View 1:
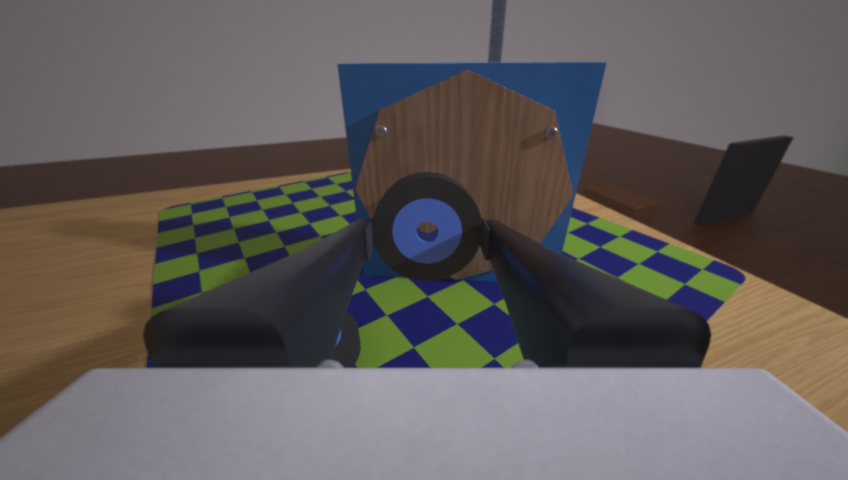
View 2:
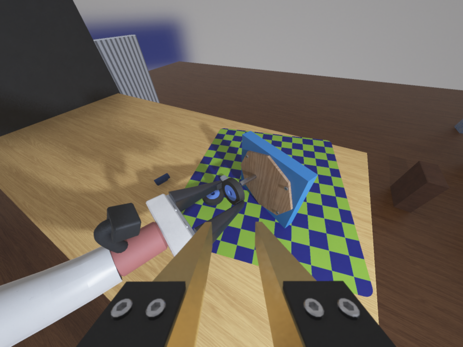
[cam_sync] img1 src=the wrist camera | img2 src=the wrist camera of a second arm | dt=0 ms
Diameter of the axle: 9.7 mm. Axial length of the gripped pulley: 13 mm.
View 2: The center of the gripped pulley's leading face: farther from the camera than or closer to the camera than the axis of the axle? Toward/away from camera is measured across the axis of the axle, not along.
Closer

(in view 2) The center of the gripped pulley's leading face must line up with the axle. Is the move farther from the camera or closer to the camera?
Farther

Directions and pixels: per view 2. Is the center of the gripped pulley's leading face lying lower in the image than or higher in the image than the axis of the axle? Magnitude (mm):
Lower, 4.2 mm

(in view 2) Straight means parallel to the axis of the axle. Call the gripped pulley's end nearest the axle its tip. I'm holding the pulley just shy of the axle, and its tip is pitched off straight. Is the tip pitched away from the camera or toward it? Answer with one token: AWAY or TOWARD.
AWAY
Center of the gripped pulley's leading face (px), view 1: [427, 223]
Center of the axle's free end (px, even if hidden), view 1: [421, 209]
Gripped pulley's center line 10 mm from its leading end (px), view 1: [427, 230]
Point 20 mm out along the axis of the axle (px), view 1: [417, 226]
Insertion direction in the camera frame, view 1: [0.09, -0.49, 0.87]
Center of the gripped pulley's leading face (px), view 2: [235, 189]
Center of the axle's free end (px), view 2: [239, 184]
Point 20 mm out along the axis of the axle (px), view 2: [231, 189]
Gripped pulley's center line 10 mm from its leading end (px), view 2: [231, 192]
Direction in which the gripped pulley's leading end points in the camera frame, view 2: [0.76, -0.38, 0.52]
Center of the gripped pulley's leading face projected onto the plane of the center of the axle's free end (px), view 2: [241, 186]
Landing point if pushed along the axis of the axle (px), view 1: [429, 211]

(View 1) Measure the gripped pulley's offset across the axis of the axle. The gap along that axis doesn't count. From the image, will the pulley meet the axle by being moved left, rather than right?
Yes

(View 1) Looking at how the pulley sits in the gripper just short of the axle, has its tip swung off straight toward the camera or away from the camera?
Its tip has swung 9° away from the camera.

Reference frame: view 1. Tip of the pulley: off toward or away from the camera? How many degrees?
Away, 9°

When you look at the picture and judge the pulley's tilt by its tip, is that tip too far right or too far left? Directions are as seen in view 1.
The tip is too far left.

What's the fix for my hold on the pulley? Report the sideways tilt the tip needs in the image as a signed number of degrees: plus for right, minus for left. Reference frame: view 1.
3°
